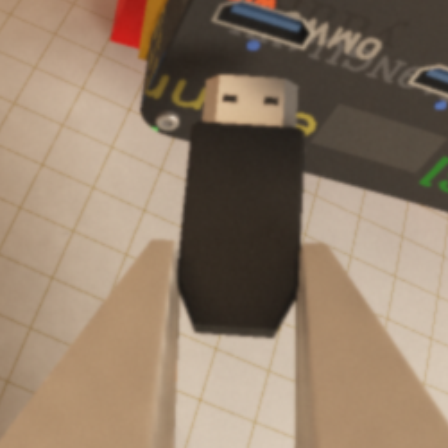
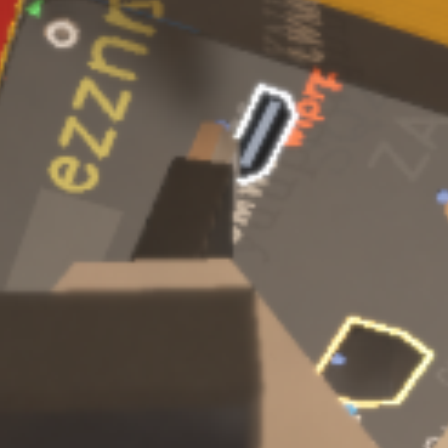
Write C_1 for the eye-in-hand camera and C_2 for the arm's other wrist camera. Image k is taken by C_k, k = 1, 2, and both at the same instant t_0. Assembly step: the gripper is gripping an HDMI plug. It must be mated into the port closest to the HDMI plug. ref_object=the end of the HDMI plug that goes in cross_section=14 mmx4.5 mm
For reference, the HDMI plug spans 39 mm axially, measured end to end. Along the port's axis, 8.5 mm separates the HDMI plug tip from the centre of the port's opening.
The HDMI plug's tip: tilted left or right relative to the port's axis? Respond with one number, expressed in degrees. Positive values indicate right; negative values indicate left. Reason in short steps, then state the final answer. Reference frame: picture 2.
Tip at (220, 168)
10 mm back along its center line: (202, 217)
If it were straight, that would be at (218, 220)
The difference has a component of 16.4 px left
At about 8.4 px/mm, that's 16.4 / 8.4 = 2.0 mm
Its rear end leans asin(2.0 / 10) = 12° that way, so its tip points right
=> 12

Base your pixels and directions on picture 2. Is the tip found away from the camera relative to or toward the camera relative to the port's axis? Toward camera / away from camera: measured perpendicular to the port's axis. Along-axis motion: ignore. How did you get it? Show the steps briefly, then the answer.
Picture 2: tip at (220, 168), port at (259, 138)
Picture 1: tip at (252, 82), port at (266, 22)
Let g be the gap along the axis, d the offset away from picture 2's camera, and s the offset to the right in picture 2
s ≈ -4.9 mm
In picture 2 it looks 3.7 mm out along the axis: 0.61 g + 0.79 d + 0.02 s = 3.7
In picture 1 it looks -1.8 mm across the axis (right is positive): 1.0 d + 0.02 s = -1.8
Solving: g = 8.4 mm, d = -1.7 mm
=> Toward

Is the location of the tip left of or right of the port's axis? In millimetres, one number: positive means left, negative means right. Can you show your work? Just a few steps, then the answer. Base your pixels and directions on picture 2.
Tip at (220, 168), port at (259, 138)
Gap along the axis ≈ 8.5 mm
Pushed straight in, it lands at (222, 127)
Its miss has a component of 37.3 px left
Scale that way ≈ 7.67 px/mm
Offset = 37.3 / 7.67 = 4.9 mm
=> 4.9

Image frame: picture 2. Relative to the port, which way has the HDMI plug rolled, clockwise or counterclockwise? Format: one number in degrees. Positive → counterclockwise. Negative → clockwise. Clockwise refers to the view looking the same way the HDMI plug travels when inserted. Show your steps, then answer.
Across its tip, its midline runs from (203, 165) to (238, 170)
Matched to the port, that would run from (204, 160) to (237, 175)
So it's rolled about 20° counterclockwise
=> 20
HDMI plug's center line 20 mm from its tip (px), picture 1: (243, 202)
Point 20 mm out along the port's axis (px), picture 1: (262, 120)
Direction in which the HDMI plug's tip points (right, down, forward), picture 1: [0.07, -0.94, 0.34]
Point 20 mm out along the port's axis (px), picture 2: (259, 240)
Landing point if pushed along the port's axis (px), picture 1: (254, 43)
